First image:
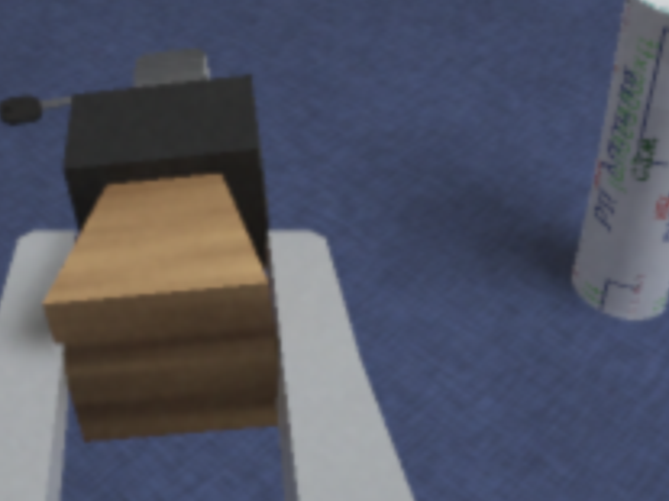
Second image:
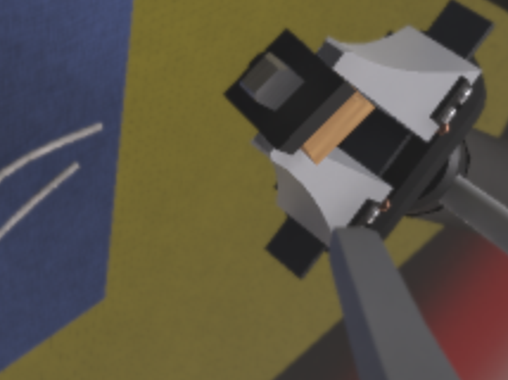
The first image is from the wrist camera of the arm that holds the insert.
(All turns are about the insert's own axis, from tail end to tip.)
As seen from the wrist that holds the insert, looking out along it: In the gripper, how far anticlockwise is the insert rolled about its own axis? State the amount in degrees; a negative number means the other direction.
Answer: 8
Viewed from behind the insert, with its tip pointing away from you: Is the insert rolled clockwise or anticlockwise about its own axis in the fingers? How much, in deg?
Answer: 8 degrees anticlockwise
